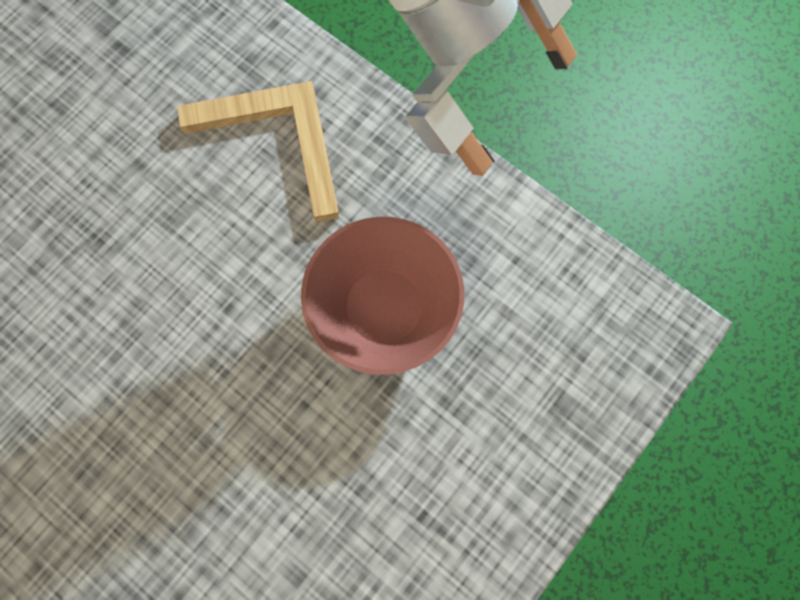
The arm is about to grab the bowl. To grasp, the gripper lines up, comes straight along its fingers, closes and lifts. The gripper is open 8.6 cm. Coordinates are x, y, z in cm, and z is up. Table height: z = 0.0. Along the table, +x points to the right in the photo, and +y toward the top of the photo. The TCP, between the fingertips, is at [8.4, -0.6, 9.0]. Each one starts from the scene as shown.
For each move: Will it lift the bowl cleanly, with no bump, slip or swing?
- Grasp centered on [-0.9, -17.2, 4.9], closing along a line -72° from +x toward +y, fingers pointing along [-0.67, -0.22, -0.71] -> No.
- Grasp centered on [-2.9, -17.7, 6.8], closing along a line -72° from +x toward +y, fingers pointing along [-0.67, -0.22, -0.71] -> No.
